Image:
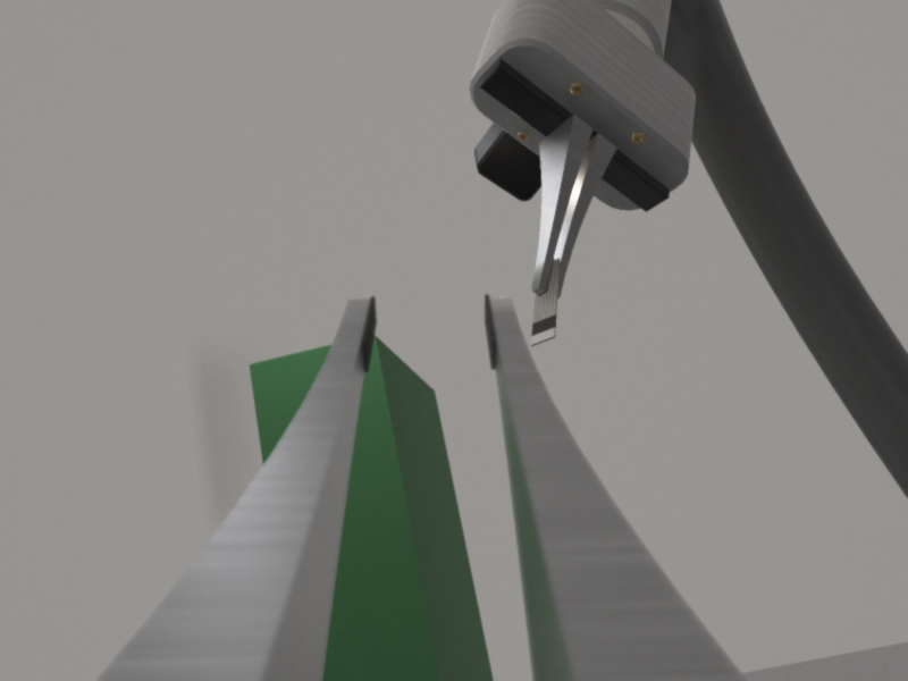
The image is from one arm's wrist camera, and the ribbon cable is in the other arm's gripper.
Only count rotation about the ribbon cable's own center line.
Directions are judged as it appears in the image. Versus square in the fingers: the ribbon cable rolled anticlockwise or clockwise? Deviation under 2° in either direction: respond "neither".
Clockwise
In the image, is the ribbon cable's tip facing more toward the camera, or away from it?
Toward
